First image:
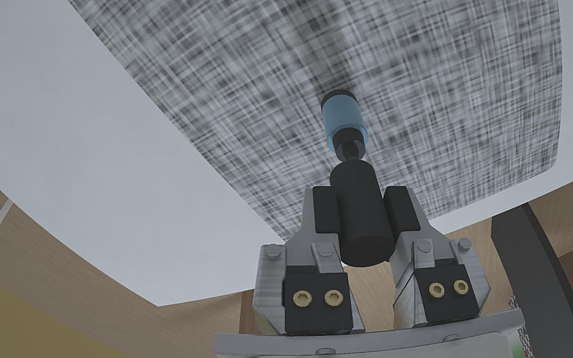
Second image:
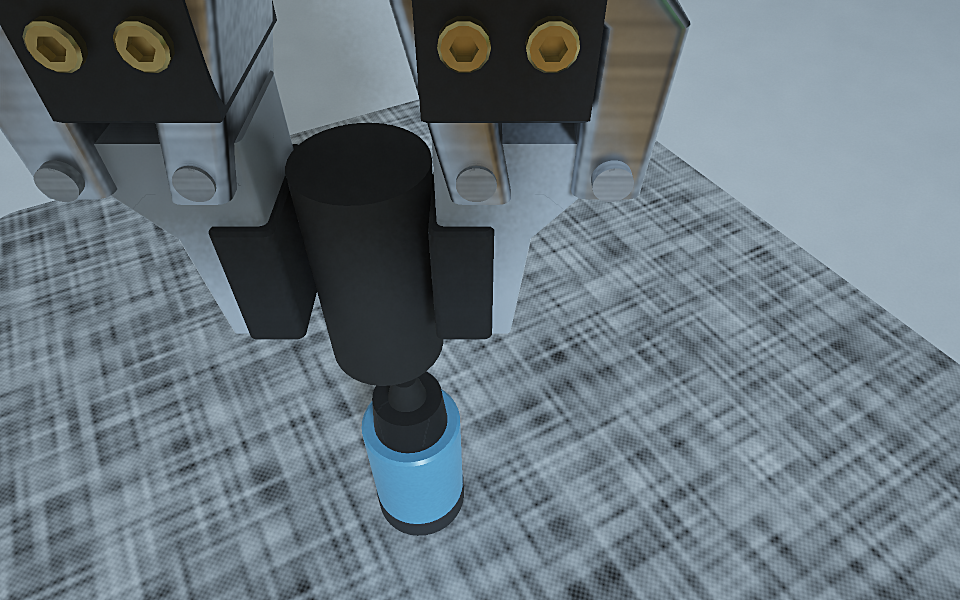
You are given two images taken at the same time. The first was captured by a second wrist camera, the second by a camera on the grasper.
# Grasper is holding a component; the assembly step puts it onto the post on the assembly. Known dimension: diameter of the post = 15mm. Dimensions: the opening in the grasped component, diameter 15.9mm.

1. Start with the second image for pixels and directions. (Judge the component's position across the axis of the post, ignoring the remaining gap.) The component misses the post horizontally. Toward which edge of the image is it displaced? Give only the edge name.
left
